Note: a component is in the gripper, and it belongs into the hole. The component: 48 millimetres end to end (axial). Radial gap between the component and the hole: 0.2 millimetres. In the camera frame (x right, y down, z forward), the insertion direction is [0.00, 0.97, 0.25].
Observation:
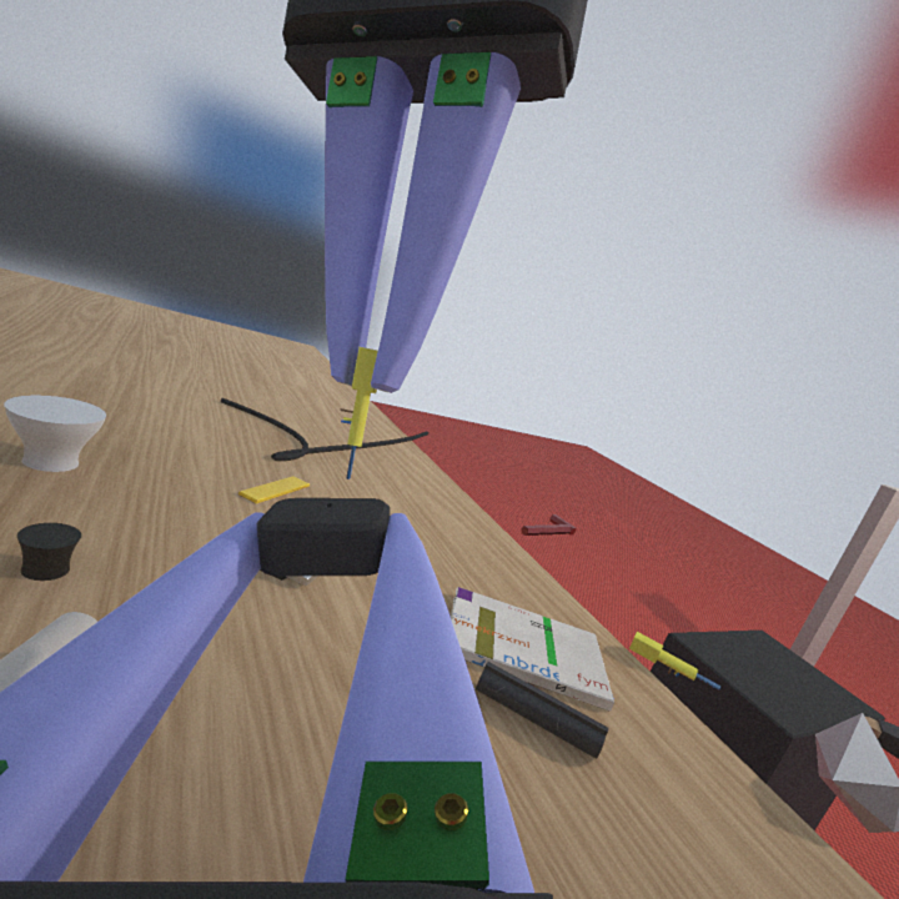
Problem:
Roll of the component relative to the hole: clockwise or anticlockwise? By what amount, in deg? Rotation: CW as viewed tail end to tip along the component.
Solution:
Unclear from this view: somewhere between 50° clockwise and 9° anticlockwise. A closer look or another angle would help.
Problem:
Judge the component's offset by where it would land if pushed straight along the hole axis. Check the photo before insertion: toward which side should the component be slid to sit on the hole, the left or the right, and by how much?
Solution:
The left, 6.8 mm
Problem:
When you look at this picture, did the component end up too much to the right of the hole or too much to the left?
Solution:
right
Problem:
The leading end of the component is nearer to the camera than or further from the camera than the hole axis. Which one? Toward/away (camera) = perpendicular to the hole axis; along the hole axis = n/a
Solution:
further
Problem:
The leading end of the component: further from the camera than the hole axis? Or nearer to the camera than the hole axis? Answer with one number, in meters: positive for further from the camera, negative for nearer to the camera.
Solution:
0.0255
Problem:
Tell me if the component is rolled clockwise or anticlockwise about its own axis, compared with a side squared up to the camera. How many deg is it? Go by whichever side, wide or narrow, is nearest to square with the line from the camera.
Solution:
Hard to tell from this view: somewhere between 25° clockwise and 34° anticlockwise. A closer look or another angle would help.
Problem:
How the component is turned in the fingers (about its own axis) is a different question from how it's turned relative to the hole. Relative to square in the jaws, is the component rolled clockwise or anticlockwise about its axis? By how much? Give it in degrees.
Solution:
Can't tell exactly from this view: probably between 20° clockwise and 39° anticlockwise. A closer look or another angle would help.
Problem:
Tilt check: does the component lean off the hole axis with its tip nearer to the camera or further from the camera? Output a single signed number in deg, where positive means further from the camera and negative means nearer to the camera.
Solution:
-11
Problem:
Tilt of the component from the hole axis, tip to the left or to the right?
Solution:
left
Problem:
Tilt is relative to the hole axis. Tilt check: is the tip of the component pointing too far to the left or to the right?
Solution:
left
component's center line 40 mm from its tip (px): (367, 371)
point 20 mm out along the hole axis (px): (325, 444)
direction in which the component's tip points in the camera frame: [-0.18, 0.98, 0.02]
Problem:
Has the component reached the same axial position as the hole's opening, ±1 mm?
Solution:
yes
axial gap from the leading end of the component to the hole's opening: 0.0006 m
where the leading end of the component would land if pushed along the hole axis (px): (348, 480)
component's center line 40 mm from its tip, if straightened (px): (343, 369)
